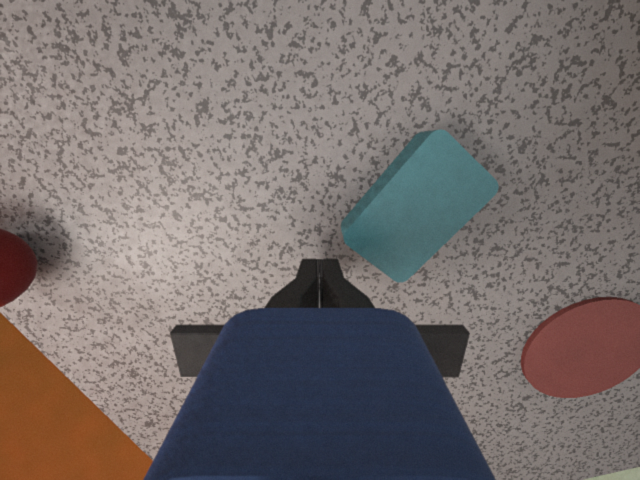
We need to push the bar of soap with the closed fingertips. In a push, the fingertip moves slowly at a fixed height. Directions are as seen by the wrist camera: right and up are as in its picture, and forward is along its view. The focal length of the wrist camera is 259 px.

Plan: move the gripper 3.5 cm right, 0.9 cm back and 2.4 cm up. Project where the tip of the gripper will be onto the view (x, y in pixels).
[376, 236]

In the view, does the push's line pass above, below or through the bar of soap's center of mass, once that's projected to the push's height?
Through it

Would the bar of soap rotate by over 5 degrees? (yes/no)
no

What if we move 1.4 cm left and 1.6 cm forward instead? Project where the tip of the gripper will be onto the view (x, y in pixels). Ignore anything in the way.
[300, 270]

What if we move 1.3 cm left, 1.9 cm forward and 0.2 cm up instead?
[301, 267]
